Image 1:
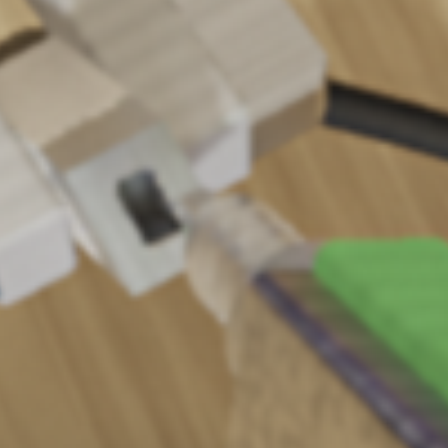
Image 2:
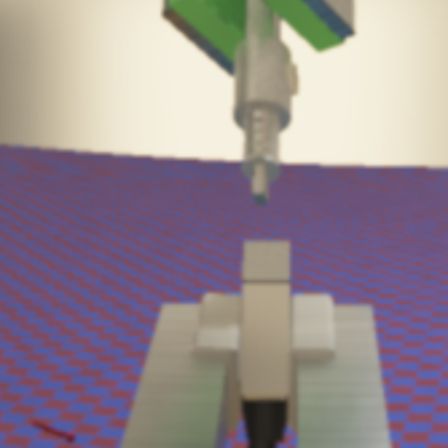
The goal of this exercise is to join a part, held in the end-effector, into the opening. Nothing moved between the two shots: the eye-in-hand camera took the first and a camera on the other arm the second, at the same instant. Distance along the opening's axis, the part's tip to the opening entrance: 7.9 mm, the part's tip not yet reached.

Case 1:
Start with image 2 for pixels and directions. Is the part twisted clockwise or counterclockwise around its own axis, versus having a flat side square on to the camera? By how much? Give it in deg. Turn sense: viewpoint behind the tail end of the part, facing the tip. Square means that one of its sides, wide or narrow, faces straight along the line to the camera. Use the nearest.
Can't tell exactly from this view: probably between 41° clockwise and 5° counterclockwise. I'd look again from closer, or from another side.
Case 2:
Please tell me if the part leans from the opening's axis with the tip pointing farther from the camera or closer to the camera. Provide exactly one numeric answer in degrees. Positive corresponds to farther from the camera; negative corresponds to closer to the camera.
-9
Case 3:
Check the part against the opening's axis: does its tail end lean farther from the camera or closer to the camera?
Farther
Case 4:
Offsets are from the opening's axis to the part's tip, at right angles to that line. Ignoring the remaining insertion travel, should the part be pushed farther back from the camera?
Yes.
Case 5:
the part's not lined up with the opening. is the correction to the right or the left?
to the right
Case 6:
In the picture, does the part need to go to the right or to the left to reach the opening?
It needs to go to the right.
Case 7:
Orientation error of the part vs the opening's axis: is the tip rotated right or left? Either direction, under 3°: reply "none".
none
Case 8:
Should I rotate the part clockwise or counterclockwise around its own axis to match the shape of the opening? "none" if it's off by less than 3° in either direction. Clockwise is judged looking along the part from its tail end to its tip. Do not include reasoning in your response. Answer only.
Counterclockwise
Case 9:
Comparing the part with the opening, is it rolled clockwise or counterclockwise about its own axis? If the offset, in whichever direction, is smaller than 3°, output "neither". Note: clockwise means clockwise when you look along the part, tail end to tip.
Clockwise
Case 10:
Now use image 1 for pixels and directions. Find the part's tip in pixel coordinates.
(201, 220)
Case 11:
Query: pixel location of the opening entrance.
(149, 208)
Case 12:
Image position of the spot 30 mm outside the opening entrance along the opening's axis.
(339, 378)
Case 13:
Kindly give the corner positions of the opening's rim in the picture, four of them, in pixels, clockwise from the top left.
(112, 186), (149, 166), (185, 230), (148, 250)
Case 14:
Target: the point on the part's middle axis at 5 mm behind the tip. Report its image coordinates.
(237, 256)
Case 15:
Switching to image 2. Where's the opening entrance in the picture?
(267, 249)
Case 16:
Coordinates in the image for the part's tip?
(260, 198)
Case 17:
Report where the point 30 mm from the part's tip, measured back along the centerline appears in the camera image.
(263, 43)
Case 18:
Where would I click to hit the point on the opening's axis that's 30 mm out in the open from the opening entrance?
(270, 74)
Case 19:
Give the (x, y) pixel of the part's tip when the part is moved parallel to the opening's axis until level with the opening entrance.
(259, 247)
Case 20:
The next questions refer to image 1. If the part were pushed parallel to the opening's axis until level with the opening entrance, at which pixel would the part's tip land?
(157, 182)
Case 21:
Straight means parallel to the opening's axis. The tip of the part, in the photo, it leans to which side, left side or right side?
left
